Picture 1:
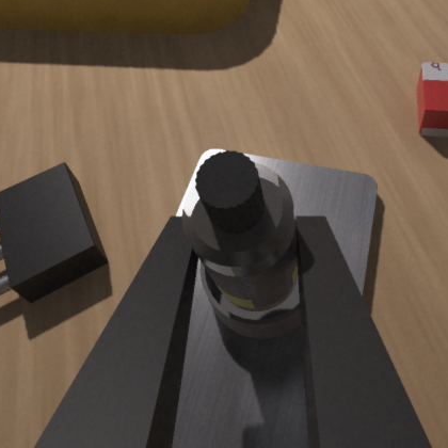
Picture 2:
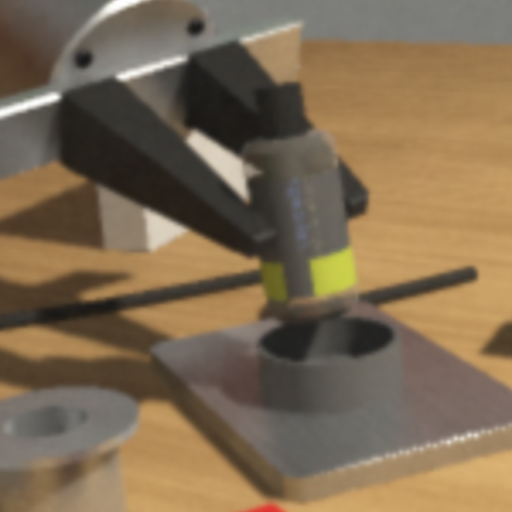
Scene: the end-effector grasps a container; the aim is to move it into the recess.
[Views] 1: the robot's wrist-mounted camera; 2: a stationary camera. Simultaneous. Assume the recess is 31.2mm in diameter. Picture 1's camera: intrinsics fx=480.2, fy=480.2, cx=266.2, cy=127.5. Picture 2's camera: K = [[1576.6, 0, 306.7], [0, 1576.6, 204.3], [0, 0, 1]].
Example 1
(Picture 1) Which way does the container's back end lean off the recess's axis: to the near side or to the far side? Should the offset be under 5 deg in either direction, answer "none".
near side
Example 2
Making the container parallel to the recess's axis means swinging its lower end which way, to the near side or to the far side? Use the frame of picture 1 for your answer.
near side
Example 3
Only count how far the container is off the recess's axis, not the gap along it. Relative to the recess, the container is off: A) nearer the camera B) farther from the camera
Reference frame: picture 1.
A
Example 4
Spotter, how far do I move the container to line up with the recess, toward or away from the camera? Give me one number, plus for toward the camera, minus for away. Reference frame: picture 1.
-4 mm
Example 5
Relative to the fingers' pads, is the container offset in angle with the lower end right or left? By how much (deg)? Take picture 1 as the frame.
right, 5 deg
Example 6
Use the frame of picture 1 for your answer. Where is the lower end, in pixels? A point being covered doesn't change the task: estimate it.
(257, 270)
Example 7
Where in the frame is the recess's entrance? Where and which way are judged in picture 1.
(260, 262)
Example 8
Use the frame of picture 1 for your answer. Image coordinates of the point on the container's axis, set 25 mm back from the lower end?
(246, 237)
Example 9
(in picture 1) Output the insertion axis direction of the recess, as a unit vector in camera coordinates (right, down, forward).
[0.08, 0.63, 0.77]
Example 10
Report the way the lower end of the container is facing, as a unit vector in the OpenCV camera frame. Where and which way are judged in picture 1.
[0.08, 0.53, 0.84]
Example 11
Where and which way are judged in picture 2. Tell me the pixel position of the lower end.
(314, 313)
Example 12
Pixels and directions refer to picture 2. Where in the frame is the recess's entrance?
(328, 338)
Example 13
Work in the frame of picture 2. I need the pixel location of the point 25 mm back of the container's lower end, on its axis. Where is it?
(297, 210)
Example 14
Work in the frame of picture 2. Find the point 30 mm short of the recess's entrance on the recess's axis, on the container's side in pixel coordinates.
(317, 215)
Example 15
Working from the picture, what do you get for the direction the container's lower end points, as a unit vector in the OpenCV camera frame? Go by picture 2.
[0.16, 0.98, 0.15]
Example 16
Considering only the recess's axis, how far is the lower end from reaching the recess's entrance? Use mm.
5 mm
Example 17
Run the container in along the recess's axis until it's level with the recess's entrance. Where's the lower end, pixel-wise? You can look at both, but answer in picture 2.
(316, 334)
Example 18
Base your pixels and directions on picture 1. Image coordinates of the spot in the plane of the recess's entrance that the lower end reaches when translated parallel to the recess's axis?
(259, 277)
